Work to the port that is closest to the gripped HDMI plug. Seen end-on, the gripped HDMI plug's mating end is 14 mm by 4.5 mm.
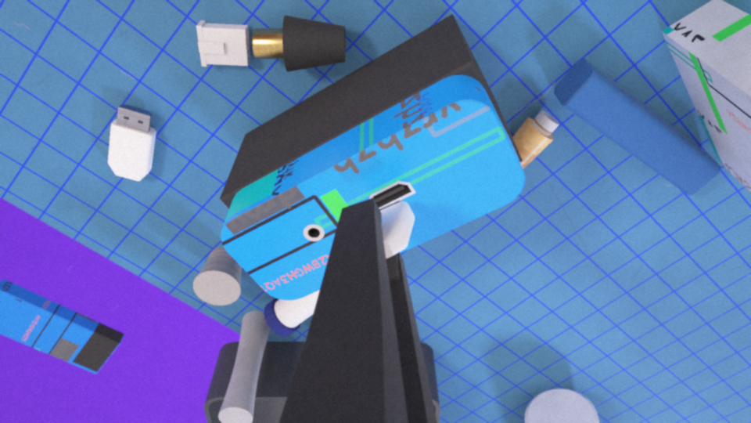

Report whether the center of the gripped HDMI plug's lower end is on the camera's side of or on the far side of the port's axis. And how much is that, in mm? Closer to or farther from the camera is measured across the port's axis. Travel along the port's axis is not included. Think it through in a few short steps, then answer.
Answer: Tip at (389, 211), port at (389, 195)
Gap along the axis ≈ 7.0 mm
Pushed straight in, it lands at (388, 199)
Its miss has a component of 4.4 px away from the camera
Scale that way ≈ 2.43 px/mm
Offset = 4.4 / 2.43 = 1.8 mm
So: Far side, 1.8 mm
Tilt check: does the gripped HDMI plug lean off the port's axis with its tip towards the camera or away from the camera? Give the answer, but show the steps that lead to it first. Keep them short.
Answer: Tip at (389, 211)
10 mm back along its center line: (385, 222)
If it were straight, that would be at (390, 229)
The difference has a component of 6.9 px towards the camera
At about 2.53 px/mm, that's 6.9 / 2.53 = 2.7 mm
Its rear end leans asin(2.7 / 10) = 16° that way, so its tip points away from the camera
So: Away
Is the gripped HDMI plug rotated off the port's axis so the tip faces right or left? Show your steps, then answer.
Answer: Tip at (389, 211)
10 mm back along its center line: (385, 222)
If it were straight, that would be at (390, 229)
The difference has a component of 4.7 px left
At about 3.14 px/mm, that's 4.7 / 3.14 = 1.5 mm
Its rear end leans asin(1.5 / 10) = 9° that way, so its tip points right
So: Right
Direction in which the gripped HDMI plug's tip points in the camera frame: [0.16, -0.33, 0.93]
